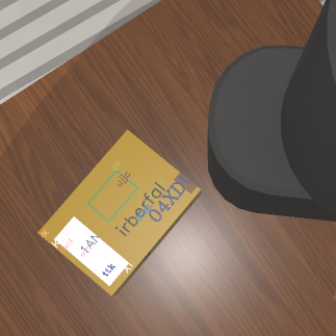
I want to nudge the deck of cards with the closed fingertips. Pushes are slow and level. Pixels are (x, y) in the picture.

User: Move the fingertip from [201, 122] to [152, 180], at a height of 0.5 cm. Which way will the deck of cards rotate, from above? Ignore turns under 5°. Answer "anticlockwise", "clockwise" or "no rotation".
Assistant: no rotation
